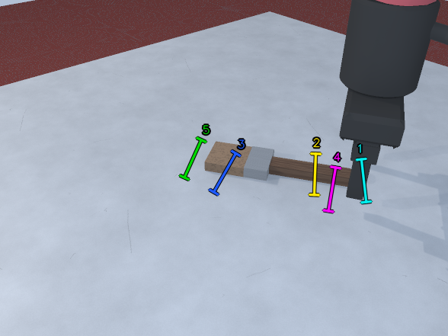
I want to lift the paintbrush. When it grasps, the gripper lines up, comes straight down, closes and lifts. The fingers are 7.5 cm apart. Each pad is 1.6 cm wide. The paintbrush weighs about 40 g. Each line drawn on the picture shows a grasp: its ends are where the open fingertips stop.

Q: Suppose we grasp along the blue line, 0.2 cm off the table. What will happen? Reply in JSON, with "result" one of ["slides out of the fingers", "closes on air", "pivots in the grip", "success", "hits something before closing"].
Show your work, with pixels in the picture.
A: Open fingertips: [213, 192] and [235, 153]
Way in: a finger hits the paintbrush at [229, 145].
Answer: {"result": "hits something before closing"}
